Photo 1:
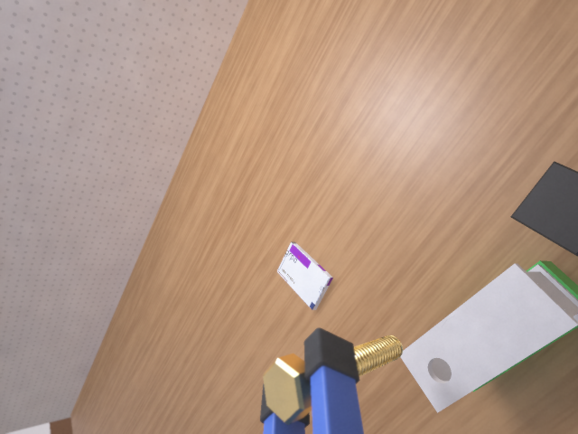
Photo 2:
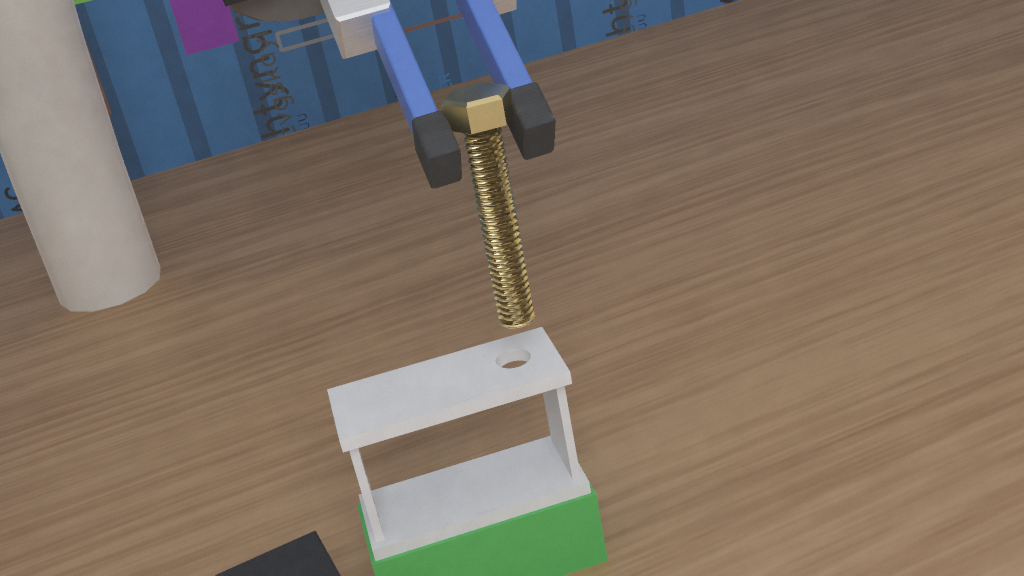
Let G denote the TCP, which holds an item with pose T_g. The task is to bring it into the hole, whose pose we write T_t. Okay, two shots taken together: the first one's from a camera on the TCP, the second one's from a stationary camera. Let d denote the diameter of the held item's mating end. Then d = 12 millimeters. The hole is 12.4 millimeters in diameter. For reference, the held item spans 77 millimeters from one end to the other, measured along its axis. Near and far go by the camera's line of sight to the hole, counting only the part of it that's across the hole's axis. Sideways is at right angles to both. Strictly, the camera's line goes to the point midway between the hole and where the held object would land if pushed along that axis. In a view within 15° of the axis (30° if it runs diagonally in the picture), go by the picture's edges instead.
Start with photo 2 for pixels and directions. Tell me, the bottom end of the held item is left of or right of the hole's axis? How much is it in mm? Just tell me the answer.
right, 3.8 mm
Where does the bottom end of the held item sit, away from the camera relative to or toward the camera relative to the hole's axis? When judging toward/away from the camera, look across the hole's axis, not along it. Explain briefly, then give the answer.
Photo 2: tip at [517, 320], hole at [513, 358]
Photo 1: tip at [392, 347], hole at [439, 370]
Let g be the gap along the axis, d the offset away from photo 2's camera, and s the offset to the right in photo 2
s ≈ 3.8 mm
In photo 2 it looks 11.8 mm out along the axis: 0.85 g + 0.53 d = 11.8
In photo 1 it looks -17.9 mm across the axis (down is positive): 1.0 d - 0.05 s = -17.9
Solving: g = 24.9 mm, d = -17.7 mm
Answer: toward
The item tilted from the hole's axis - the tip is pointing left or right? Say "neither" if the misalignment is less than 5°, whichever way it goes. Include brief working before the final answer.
Tip at [517, 320]
50 mm back along its center line: [490, 177]
If it were straight, that would be at [489, 180]
The difference has a component of 1.5 px right
At about 3.29 px/mm, that's 1.5 / 3.29 = 0.5 mm
Its back end leans asin(0.5 / 50) = 1° that way, so its tip points left
Answer: neither
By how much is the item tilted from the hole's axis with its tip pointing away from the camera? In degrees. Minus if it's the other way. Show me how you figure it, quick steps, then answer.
Tip at [517, 320]
50 mm back along its center line: [490, 177]
If it were straight, that would be at [489, 180]
The difference has a component of 2.6 px away from the camera
At about 1.28 px/mm, that's 2.6 / 1.28 = 2.0 mm
Its back end leans asin(2.0 / 50) = 2° that way, so its tip points toward the camera
Answer: -2
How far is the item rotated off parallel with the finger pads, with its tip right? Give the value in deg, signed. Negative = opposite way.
-3
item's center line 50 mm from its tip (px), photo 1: [329, 372]
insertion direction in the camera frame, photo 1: [0.71, 0.10, 0.70]
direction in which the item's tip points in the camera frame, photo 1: [0.70, 0.07, 0.71]
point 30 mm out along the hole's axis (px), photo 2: [498, 283]
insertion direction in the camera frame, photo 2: [0.17, 0.87, 0.47]
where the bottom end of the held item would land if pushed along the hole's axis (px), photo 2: [529, 383]
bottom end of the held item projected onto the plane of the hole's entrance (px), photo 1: [416, 339]
